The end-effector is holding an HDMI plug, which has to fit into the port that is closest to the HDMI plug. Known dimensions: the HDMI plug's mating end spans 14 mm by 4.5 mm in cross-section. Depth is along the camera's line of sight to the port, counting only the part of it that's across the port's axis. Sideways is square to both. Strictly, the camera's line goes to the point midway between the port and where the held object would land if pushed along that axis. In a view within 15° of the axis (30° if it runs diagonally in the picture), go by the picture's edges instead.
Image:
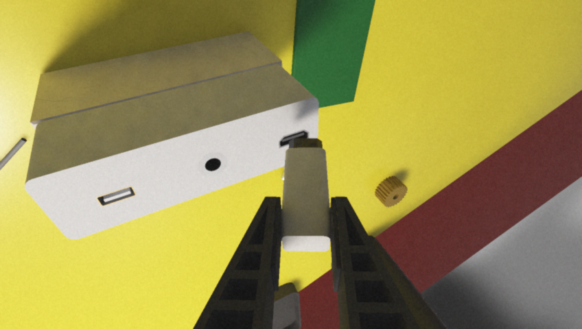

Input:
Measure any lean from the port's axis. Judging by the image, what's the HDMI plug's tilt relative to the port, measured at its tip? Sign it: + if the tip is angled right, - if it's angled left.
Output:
24°

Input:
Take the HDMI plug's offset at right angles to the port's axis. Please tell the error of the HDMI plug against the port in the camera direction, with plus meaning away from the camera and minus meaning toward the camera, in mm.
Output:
-5 mm
